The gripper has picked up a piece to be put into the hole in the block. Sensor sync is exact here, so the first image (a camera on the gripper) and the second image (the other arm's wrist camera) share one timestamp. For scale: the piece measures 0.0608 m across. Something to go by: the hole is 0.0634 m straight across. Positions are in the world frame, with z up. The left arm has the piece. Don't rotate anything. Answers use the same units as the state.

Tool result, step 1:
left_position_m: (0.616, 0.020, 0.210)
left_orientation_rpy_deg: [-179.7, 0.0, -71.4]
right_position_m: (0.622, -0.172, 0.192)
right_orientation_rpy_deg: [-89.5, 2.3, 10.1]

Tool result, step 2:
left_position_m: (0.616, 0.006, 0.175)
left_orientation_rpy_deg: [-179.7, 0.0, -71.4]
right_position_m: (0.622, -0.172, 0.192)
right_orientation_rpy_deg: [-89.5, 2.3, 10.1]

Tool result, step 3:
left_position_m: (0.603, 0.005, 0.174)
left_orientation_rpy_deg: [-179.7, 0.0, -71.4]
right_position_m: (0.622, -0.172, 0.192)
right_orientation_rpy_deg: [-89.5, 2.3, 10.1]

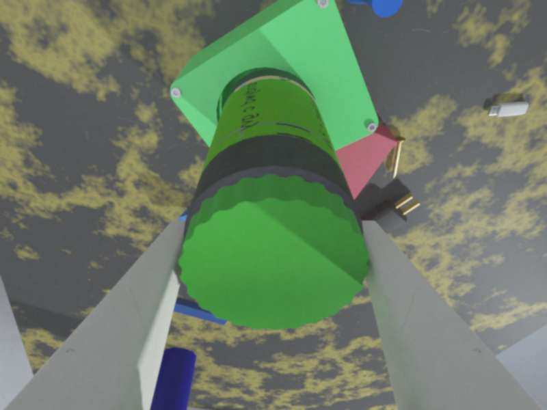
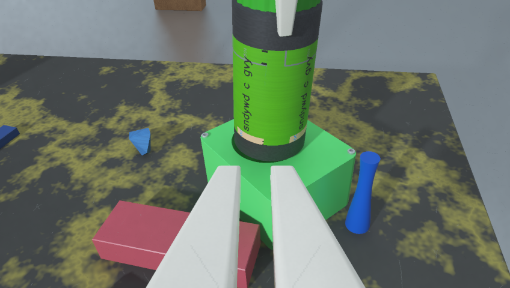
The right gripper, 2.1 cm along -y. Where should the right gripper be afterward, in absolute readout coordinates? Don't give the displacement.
(0.622, -0.193, 0.192)
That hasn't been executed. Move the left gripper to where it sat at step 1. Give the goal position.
(0.616, 0.020, 0.210)
